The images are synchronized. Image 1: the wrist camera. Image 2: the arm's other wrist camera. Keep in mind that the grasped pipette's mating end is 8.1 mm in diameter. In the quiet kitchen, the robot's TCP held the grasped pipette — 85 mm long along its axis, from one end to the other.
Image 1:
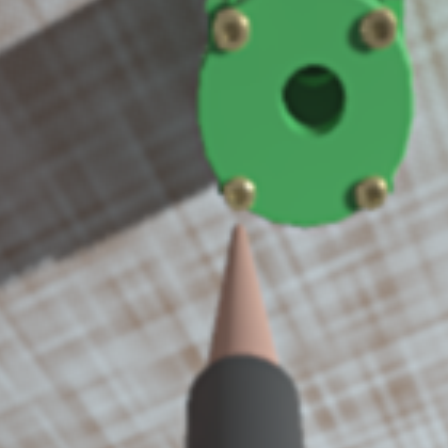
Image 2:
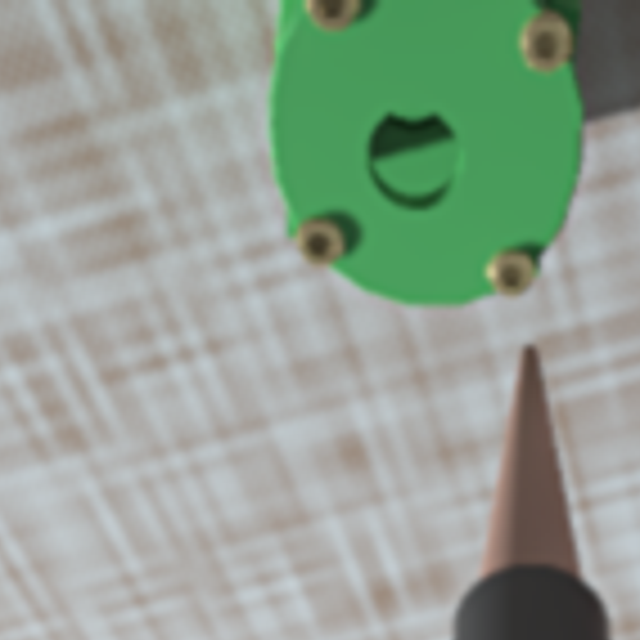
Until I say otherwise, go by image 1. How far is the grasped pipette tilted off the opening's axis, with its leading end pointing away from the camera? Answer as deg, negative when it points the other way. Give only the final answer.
1
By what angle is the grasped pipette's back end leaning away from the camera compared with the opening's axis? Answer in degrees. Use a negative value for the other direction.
-1
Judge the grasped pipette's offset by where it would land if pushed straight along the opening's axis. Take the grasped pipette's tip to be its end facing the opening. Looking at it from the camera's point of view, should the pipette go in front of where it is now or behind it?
front
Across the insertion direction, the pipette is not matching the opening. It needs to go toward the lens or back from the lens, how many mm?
Toward the lens, 1.2 mm.
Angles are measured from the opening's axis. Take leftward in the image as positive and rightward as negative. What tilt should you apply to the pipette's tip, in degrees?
-3°
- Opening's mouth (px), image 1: [313, 101]
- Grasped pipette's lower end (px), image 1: [238, 230]
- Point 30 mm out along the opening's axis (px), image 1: [313, 193]
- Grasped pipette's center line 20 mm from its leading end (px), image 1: [240, 312]
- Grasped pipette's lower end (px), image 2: [529, 354]
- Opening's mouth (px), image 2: [414, 159]
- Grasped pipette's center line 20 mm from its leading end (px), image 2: [530, 484]
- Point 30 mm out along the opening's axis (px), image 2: [420, 298]
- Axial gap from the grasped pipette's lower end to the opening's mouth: 38.6 mm
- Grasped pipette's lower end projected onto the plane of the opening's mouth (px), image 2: [503, 168]
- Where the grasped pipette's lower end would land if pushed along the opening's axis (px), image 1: [250, 107]
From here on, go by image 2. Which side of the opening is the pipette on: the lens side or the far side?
the far side
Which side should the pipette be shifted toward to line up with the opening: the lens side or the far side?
the lens side
